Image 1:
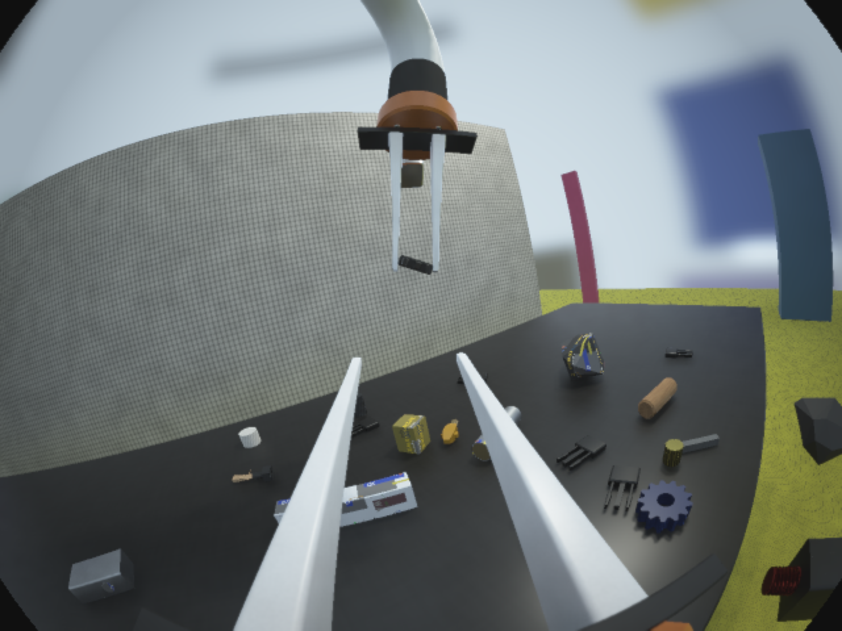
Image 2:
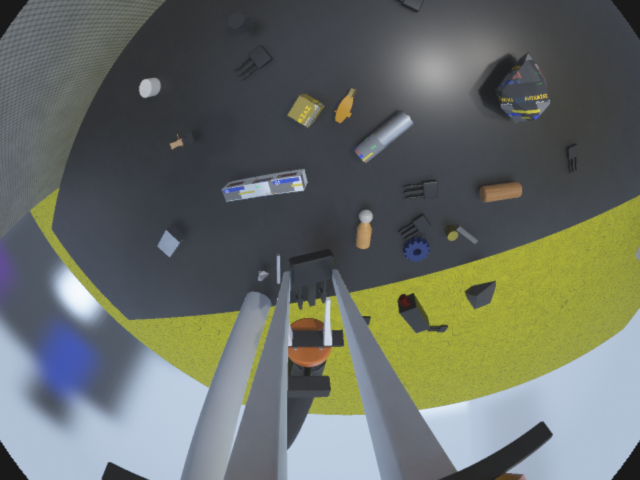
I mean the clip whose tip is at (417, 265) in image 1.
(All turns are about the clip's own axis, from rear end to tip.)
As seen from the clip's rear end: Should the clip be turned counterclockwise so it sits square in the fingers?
No
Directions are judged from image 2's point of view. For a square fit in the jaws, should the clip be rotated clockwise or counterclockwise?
Clockwise
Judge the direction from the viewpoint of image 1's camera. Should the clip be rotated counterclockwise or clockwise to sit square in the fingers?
Counterclockwise
